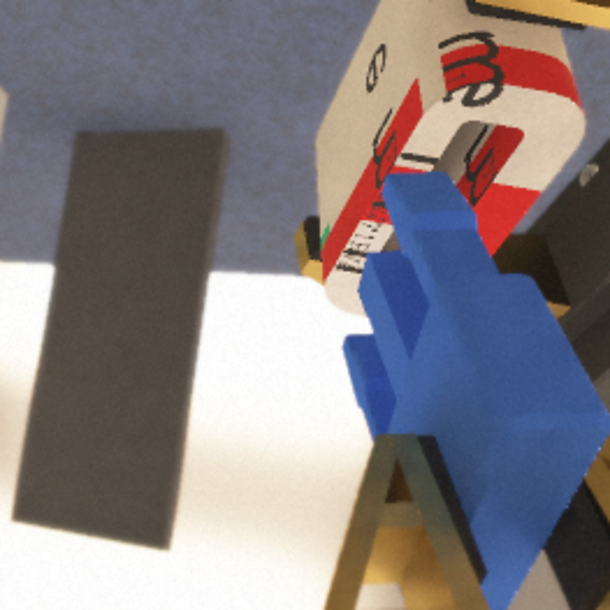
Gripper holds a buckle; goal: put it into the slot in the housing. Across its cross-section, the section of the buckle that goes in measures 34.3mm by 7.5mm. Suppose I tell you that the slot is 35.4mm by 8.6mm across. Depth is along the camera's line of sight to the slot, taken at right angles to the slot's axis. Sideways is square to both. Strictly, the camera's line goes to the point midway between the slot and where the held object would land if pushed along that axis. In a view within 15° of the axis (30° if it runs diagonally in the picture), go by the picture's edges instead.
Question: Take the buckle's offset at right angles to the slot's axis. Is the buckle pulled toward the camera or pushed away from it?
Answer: pulled
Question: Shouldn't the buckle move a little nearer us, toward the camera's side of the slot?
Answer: No
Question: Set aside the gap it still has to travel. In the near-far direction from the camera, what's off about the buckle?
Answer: It's too near the camera.
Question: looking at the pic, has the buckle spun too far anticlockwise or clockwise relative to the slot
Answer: anticlockwise
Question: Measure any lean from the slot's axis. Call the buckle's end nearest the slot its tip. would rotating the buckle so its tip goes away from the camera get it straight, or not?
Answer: no
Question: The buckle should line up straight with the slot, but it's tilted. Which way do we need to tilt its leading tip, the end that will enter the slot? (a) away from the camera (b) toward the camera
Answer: b
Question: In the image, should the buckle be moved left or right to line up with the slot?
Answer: Right
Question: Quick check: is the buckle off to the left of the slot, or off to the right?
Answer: It's off to the left.
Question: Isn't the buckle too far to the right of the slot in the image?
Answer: No
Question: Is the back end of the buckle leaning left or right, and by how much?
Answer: Right, 11°
